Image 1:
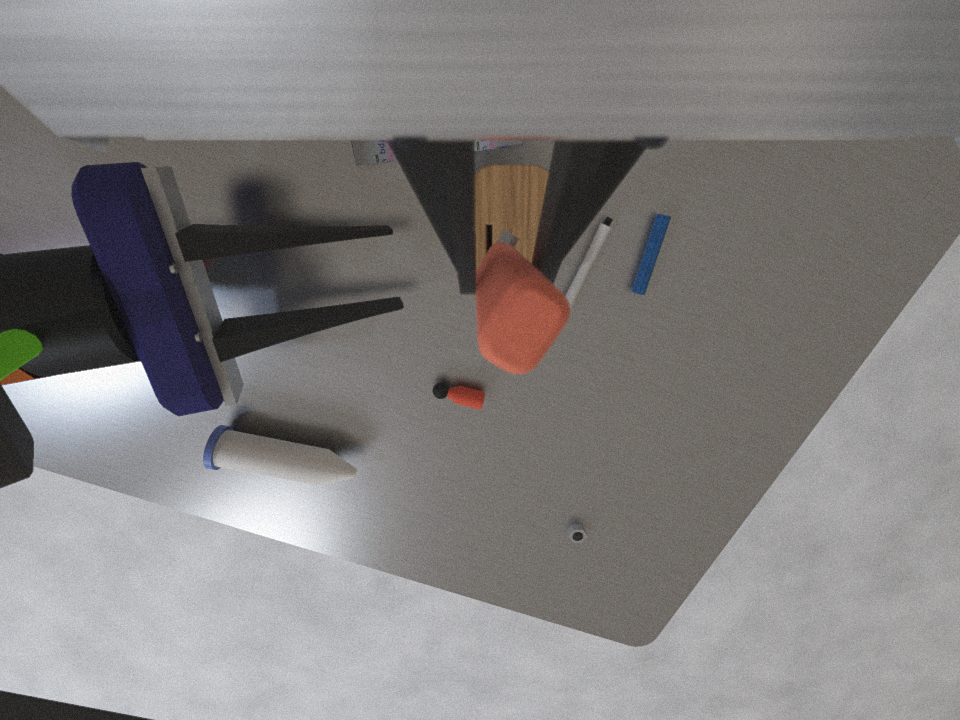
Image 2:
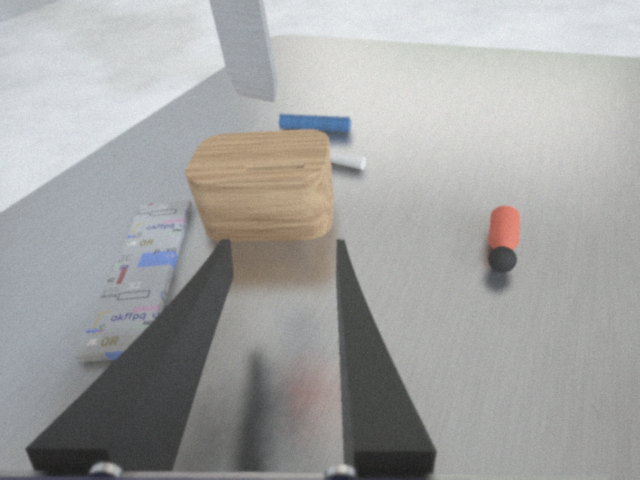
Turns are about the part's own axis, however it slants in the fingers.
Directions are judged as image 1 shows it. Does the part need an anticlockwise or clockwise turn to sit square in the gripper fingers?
anticlockwise

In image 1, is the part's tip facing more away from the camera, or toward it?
away
